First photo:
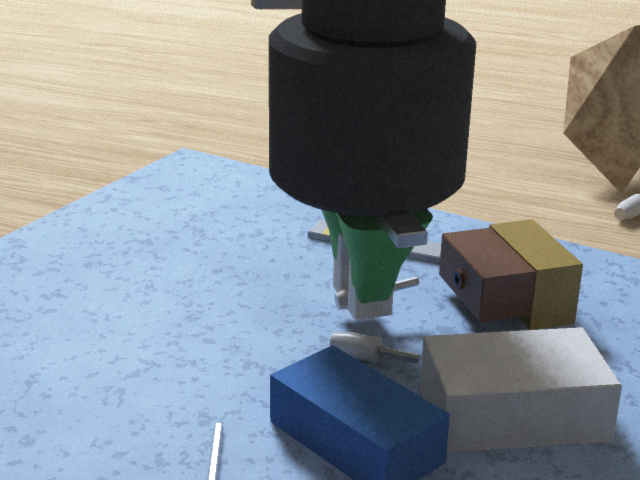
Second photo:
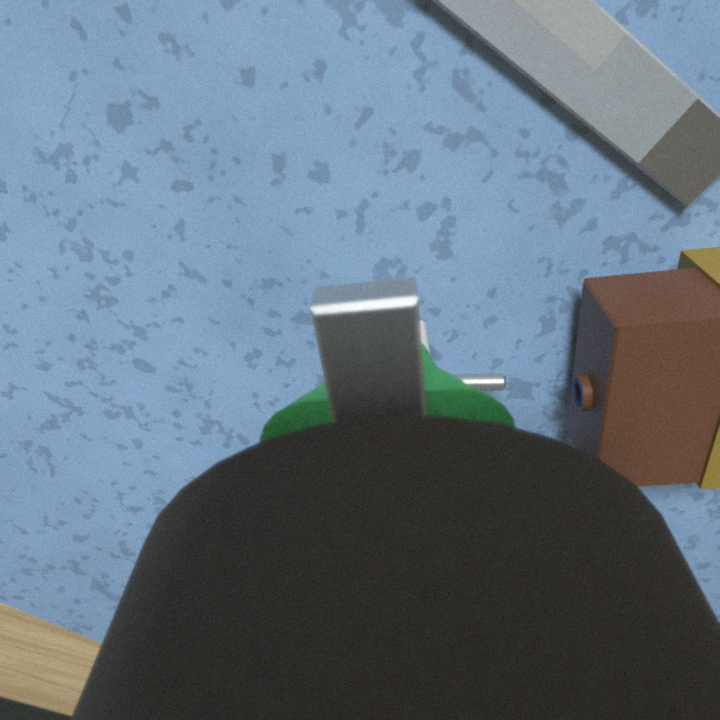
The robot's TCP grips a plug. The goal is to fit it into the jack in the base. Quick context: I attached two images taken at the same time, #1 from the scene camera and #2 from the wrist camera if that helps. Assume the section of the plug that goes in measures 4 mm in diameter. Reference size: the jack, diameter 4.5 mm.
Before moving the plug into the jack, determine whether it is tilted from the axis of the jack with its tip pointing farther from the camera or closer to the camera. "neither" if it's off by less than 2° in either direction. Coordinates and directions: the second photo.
closer
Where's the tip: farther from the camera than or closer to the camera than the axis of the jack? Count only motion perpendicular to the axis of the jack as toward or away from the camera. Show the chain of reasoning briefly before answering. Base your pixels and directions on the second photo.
The second photo: tip at (505, 381), jack at (577, 392)
The first photo: tip at (418, 280), jack at (456, 279)
Let g be the gap along the axis, d the offset away from the second photo's camera, and s the offset downward in the second photo
s ≈ -3.9 mm
In the second photo it looks 15.6 mm out along the axis: 0.96 g + 0.27 d = 15.6
In the first photo it looks -1.7 mm across the axis (down is positive): 0.99 d - 0.14 s = -1.7
Solving: g = 16.9 mm, d = -2.3 mm
=> closer
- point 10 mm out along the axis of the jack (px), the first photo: (436, 282)
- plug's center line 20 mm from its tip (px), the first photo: (376, 291)
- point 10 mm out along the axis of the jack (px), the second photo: (535, 396)
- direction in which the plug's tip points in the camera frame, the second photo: [0.98, -0.02, -0.19]
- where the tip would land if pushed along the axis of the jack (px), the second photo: (578, 376)
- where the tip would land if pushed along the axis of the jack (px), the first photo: (452, 276)
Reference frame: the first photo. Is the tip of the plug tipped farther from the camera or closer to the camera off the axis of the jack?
closer
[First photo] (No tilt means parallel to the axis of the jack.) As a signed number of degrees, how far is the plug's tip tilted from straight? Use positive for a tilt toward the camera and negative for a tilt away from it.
+3°
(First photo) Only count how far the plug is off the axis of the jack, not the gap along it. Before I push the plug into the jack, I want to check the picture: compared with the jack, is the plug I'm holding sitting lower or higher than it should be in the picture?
higher
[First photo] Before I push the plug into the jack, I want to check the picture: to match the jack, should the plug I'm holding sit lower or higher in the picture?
lower
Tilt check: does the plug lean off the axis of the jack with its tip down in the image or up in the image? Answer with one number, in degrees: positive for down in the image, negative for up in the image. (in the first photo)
-6
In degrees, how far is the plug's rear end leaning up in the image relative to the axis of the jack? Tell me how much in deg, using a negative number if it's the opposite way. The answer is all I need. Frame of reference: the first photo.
-6
